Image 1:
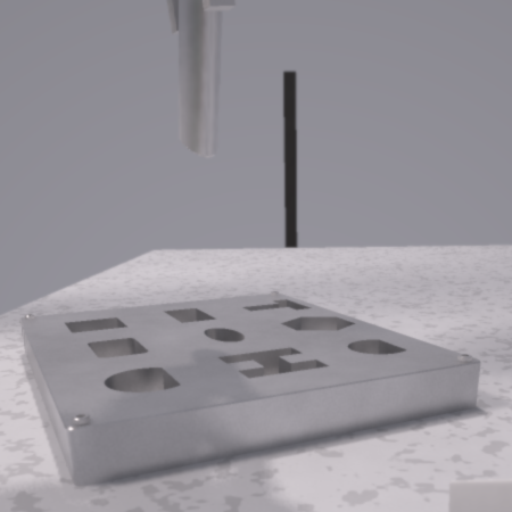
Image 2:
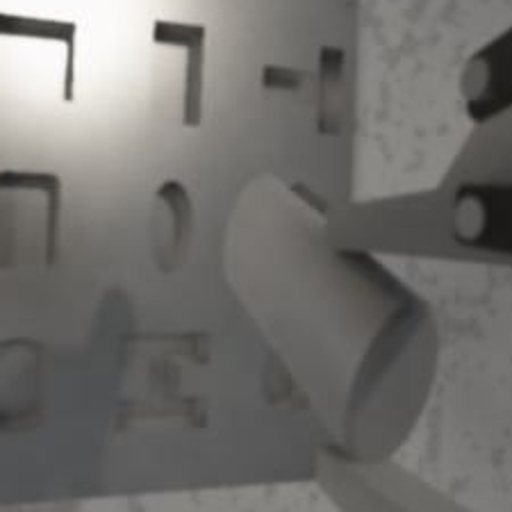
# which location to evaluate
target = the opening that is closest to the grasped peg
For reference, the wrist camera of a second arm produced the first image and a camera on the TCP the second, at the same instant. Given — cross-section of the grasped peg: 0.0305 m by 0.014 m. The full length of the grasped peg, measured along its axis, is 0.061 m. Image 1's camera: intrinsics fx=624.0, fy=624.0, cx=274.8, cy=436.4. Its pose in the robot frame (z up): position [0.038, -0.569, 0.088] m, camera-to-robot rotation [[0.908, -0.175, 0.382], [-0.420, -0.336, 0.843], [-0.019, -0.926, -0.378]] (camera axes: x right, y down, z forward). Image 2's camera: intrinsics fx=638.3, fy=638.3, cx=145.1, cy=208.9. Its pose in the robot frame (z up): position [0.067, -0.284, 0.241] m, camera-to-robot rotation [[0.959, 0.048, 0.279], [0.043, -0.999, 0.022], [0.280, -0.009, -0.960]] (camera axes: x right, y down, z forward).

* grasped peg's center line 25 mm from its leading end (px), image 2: [296, 282]

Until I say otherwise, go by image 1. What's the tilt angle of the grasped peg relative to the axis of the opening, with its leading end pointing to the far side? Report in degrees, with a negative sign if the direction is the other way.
21

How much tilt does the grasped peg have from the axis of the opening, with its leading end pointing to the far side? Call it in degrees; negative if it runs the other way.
21

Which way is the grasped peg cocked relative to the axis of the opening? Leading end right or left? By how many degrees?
5° left

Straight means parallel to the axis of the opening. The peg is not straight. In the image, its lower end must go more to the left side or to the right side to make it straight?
right
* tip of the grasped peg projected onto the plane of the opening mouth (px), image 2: [150, 227]
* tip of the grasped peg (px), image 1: [197, 145]

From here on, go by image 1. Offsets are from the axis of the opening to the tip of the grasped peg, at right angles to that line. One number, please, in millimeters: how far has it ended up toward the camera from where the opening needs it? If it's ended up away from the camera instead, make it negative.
+3 mm

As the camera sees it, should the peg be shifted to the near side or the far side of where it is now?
the far side
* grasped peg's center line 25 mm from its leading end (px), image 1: [198, 81]
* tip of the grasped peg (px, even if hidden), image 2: [252, 233]
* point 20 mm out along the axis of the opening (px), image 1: [222, 293]
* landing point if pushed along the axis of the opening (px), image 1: [209, 336]
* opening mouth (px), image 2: [170, 226]

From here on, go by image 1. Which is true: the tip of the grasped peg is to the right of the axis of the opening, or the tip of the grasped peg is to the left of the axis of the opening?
left

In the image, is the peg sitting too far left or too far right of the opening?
Left
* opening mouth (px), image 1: [224, 334]
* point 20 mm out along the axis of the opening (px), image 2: [189, 227]
